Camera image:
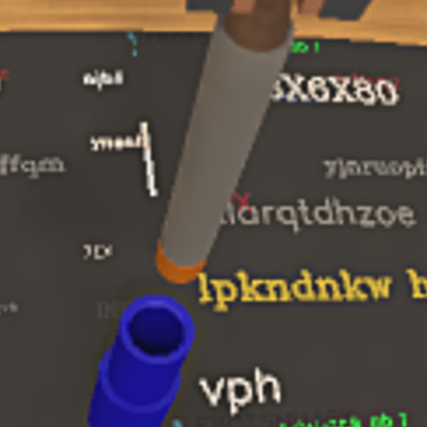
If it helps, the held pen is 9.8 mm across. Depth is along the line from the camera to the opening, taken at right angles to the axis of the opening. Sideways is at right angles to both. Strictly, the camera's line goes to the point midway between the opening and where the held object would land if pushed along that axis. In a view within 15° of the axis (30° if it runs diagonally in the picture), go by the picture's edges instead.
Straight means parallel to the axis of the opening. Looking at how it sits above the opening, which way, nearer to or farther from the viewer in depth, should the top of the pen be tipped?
Away from the viewer

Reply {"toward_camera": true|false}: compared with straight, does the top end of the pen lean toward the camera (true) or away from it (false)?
{"toward_camera": true}
